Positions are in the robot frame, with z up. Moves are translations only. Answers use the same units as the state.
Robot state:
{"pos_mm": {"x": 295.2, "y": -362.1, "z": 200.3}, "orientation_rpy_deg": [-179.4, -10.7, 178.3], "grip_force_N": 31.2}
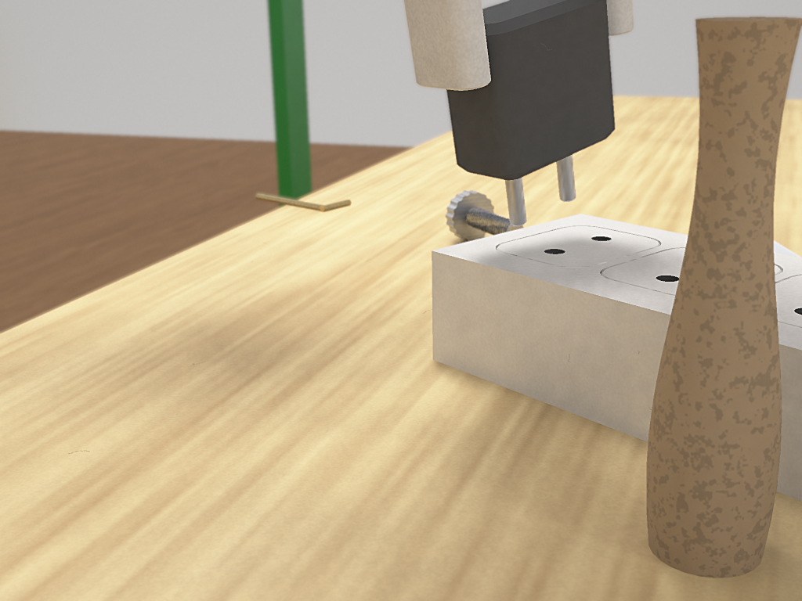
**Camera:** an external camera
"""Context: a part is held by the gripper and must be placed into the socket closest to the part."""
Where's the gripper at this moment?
{"x": 295.2, "y": -362.1, "z": 200.3}
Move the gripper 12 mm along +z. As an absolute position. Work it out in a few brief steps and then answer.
Now at {"x": 295.2, "y": -362.1, "z": 200.3}
Move by {"x": 0.0, "y": 0.0, "z": 12.0}
x: 295.2 + 0.0 = 295.2
y: -362.1 + 0.0 = -362.1
z: 200.3 + 12.0 = 212.3
=> {"x": 295.2, "y": -362.1, "z": 212.3}
